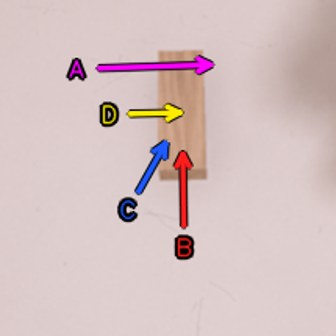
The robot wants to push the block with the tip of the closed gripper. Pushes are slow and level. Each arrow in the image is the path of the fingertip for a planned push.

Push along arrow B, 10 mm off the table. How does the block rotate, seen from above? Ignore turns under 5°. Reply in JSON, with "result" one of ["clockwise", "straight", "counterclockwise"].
{"result": "straight"}

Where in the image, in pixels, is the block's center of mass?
[182, 114]

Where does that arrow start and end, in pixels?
From [183, 225] to [182, 153]
